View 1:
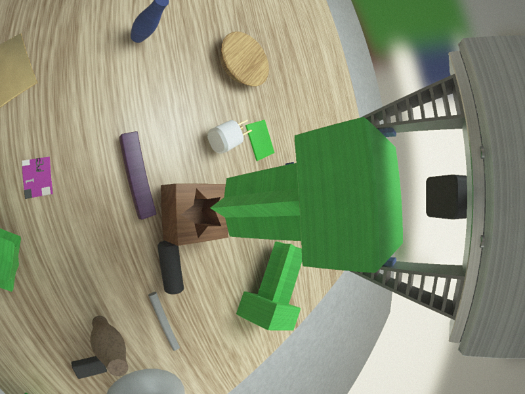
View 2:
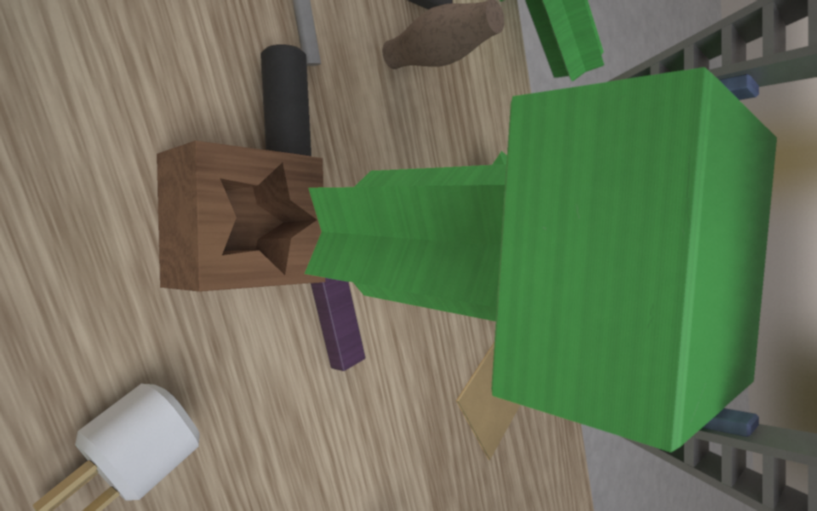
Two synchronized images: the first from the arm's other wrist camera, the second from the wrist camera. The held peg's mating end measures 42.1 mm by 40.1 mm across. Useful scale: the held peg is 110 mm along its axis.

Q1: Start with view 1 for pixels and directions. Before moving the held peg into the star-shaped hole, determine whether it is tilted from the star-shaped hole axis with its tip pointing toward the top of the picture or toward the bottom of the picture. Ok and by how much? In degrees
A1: down, 5 degrees
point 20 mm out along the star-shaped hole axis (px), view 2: (297, 215)
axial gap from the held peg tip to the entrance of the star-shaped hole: 46 mm
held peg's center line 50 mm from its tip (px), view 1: (288, 203)
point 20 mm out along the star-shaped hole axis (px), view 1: (216, 214)
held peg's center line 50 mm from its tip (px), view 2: (472, 242)
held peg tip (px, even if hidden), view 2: (349, 232)
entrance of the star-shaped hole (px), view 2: (267, 218)
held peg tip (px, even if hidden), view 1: (234, 207)

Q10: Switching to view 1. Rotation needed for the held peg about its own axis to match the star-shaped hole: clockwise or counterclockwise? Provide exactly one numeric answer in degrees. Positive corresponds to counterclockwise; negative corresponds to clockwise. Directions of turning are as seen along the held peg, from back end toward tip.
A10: 1

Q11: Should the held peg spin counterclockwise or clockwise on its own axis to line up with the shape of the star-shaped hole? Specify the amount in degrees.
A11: counterclockwise, 1 degree
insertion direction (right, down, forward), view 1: [-0.72, 0.00, 0.69]

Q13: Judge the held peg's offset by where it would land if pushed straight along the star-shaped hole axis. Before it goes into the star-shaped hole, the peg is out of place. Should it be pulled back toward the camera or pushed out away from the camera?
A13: Pushed out

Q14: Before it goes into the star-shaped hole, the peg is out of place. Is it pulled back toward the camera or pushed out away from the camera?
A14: Pulled back
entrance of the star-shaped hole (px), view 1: (203, 212)
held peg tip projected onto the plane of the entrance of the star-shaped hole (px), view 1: (201, 205)
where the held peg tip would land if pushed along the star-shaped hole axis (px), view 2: (272, 236)
